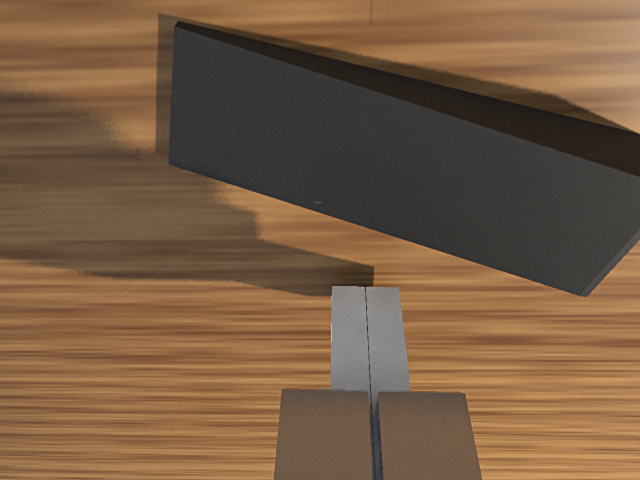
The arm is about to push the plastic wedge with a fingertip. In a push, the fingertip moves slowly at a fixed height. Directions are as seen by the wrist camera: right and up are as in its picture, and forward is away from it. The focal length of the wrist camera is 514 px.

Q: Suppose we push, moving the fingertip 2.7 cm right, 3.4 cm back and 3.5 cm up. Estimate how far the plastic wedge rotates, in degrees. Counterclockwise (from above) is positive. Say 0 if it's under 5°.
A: 14

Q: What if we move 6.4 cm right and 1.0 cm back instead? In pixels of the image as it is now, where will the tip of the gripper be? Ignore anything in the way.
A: (600, 301)

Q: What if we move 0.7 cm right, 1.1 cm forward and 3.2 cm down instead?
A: (381, 393)

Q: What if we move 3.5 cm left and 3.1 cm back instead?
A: (224, 312)

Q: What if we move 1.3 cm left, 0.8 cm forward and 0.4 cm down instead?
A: (320, 308)
